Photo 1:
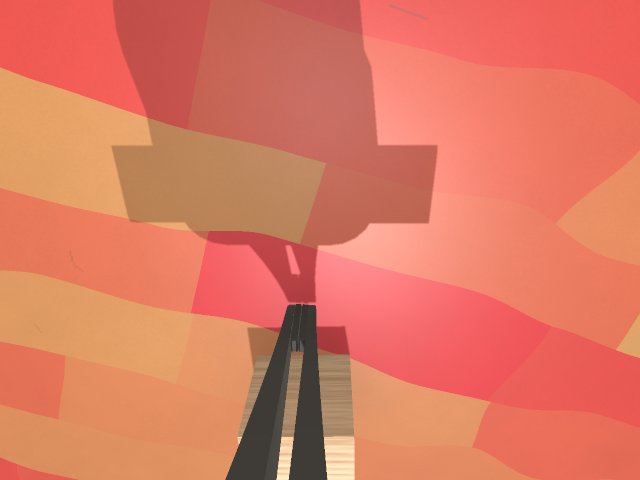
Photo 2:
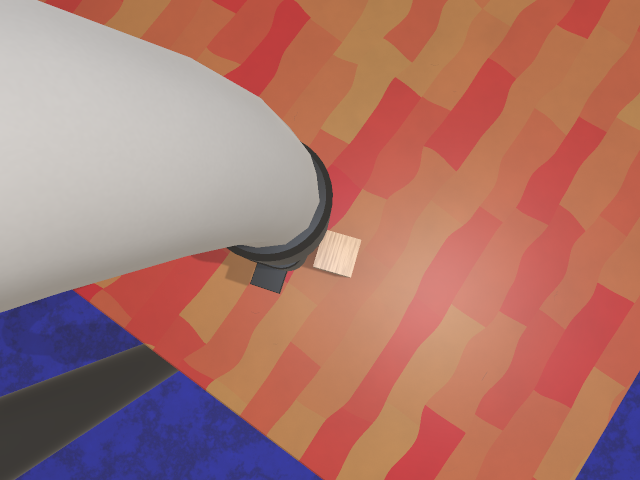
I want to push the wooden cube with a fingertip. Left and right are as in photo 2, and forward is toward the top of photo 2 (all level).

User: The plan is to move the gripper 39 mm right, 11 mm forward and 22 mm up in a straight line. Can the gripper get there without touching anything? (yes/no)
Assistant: no
